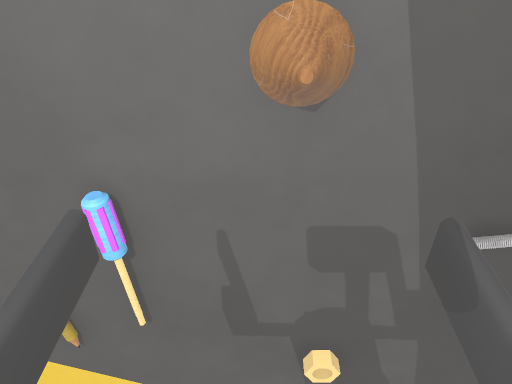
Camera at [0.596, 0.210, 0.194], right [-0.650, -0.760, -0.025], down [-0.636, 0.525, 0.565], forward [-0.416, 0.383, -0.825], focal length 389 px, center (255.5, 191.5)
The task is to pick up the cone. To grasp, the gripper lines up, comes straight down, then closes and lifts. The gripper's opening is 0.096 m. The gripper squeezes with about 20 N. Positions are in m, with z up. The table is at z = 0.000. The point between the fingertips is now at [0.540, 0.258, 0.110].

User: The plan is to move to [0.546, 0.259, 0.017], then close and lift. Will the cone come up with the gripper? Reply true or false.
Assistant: false

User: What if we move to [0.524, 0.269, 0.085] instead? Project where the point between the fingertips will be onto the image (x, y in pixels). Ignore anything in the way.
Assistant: [268, 232]

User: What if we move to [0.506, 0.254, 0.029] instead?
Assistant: [315, 164]
